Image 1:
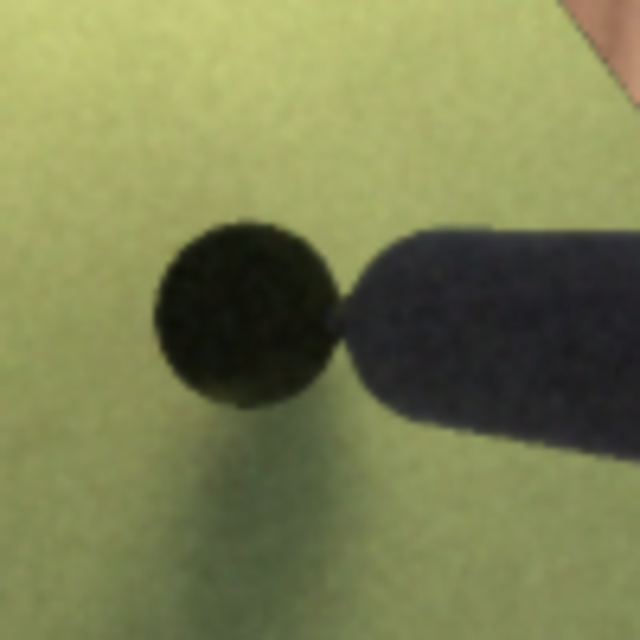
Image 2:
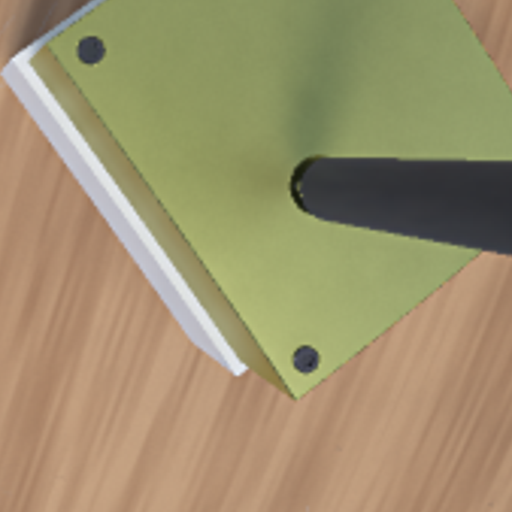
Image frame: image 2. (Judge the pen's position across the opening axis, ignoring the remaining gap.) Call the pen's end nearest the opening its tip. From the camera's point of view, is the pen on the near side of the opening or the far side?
The near side.
